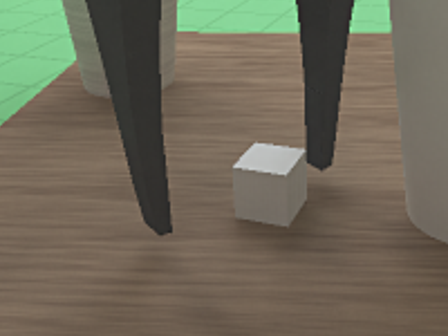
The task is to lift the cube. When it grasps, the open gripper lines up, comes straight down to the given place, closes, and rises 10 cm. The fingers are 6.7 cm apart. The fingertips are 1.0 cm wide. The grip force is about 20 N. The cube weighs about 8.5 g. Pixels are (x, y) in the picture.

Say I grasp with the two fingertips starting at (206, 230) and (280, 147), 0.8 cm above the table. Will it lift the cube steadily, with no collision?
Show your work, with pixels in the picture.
Way in: clear.
The fingers overlap it by 1.3 cm from their tips.
Width at the pads: 2.0 cm
Once gripped, the pads press on it head-on.
Weight: about 8.5 g
Center of mass: (270, 183), 0.9 cm horizontally from the middle of where it's gripped
The pads can hold that.
Answer: Yes
